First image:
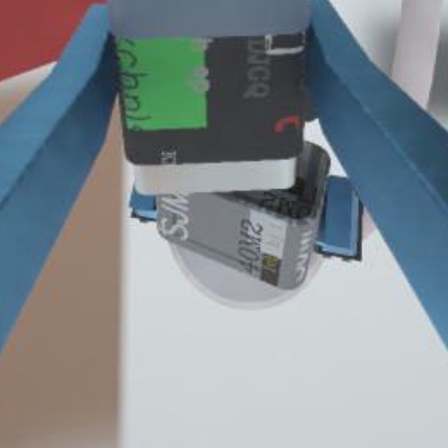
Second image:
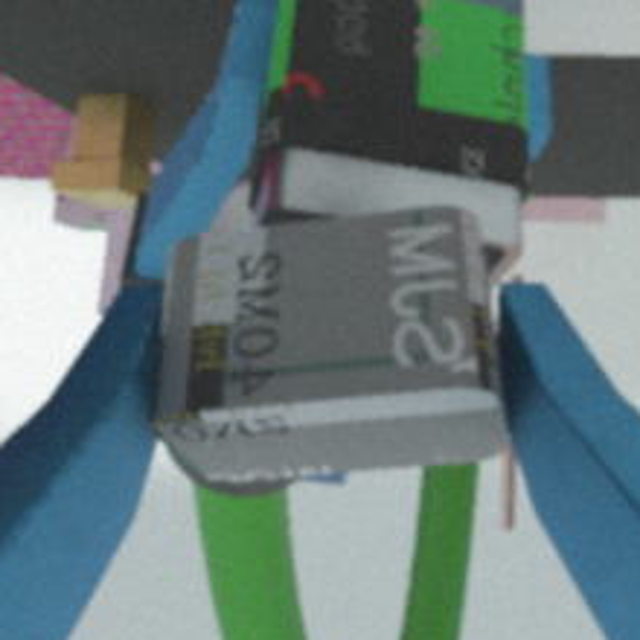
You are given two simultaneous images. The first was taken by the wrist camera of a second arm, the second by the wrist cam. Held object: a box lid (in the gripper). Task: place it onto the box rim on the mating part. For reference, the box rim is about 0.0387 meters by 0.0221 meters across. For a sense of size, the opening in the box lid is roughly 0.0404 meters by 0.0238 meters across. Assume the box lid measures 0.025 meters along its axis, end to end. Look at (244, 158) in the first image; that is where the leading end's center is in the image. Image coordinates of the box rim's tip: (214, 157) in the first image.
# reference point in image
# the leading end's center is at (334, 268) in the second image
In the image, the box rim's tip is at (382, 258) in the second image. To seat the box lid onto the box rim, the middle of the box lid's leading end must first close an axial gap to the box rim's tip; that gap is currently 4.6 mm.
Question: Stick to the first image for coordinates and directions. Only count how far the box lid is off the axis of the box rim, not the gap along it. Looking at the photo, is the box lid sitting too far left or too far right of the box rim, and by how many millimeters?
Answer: Too far right, 7.7 mm
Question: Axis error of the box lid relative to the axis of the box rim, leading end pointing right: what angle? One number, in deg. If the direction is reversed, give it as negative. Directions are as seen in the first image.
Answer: 3.8
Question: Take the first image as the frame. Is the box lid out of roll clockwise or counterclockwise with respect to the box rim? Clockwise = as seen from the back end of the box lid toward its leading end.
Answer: Counterclockwise
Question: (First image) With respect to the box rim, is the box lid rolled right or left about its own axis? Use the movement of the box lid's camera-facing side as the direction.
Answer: Left
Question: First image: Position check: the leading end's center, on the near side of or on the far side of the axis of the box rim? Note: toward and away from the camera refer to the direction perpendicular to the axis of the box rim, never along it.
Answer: Far side
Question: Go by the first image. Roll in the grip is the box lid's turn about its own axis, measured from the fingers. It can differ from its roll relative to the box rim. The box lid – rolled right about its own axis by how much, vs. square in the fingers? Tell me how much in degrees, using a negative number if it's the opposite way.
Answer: -12.0
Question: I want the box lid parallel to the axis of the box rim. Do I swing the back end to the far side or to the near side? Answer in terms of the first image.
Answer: Near side
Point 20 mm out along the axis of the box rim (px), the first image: (216, 215)
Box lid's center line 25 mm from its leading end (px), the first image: (238, 221)
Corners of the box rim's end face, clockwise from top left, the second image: (265, 203), (530, 247), (479, 304), (246, 269)
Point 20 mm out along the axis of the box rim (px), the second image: (375, 387)
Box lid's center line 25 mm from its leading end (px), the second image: (335, 438)
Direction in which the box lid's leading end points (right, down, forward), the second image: [-0.02, -0.82, 0.58]
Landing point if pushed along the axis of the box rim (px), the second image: (336, 240)
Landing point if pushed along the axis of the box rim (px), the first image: (244, 145)
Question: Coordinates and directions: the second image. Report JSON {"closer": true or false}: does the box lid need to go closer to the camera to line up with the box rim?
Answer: {"closer": false}
